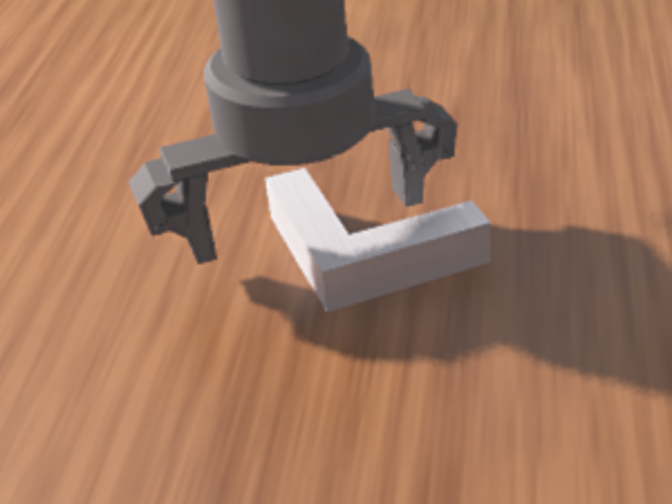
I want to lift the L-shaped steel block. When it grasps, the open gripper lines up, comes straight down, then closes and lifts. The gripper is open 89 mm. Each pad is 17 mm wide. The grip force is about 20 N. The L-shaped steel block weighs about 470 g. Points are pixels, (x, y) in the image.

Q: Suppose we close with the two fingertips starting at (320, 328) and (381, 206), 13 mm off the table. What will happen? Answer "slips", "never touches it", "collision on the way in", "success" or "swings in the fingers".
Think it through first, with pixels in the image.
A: Way in: clear.
The fingers overlap it by 10 mm from their tips.
Width at the pads: 35 mm
Once gripped, the pads press on it about 20° from head-on.
Weight: about 470 g
Center of mass: (360, 242), 19 mm horizontally from the middle of where it's gripped
The pads can hold that.
Answer: success
